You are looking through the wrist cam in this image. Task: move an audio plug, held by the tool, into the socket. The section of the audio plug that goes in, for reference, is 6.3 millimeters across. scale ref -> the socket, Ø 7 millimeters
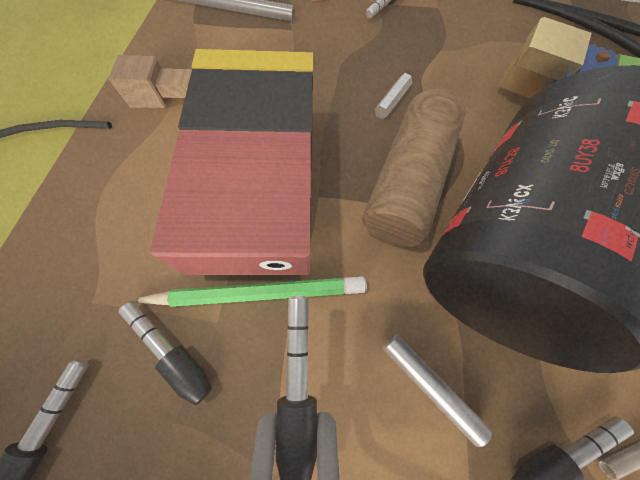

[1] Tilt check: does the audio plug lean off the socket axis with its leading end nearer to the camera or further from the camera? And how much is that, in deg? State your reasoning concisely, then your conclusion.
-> If it were straight, the audio plug would be seen about 80° from end-on
It's seen about 89° from end-on
Its tail end leans 89 - 80 = 9° further from the camera, so its leading end points nearer to the camera
Answer: 9 degrees nearer
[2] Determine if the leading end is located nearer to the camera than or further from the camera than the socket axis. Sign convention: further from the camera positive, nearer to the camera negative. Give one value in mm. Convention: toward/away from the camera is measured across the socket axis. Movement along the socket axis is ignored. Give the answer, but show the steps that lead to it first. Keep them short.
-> Leading end at (298, 296), socket at (275, 265)
Gap along the axis ≈ 13.6 mm
Pushed straight in, it lands at (299, 255)
Its miss has a component of 10.9 px nearer to the camera
Scale that way ≈ 0.83 px/mm
Offset = 10.9 / 0.83 = 13.1 mm
Answer: -13.1
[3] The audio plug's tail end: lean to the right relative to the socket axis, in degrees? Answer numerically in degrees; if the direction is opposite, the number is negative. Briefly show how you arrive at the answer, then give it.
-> Leading end at (298, 296)
30 mm back along its center line: (297, 400)
If it were straight, that would be at (296, 405)
The difference has a component of 1.7 px to the right
At about 3.52 px/mm, that's 1.7 / 3.52 = 0.5 mm
Its tail end leans asin(0.5 / 30) = 1° that way, so its leading end points to the left
Answer: 1
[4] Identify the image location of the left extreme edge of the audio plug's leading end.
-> (291, 296)
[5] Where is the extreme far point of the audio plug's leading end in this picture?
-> (298, 296)
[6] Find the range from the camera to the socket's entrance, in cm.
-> 10.3 cm
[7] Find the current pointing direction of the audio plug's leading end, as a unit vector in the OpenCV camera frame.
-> [0.00, -0.97, 0.23]
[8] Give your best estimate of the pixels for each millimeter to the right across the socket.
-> 2.7
